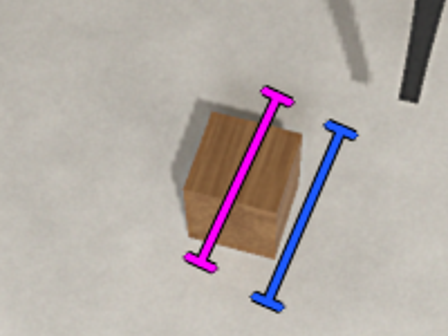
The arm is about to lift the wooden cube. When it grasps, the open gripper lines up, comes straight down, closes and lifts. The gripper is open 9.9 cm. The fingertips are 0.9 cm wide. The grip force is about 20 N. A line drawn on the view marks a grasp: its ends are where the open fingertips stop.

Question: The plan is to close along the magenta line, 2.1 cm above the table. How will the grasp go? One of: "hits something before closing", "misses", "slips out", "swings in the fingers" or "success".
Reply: success
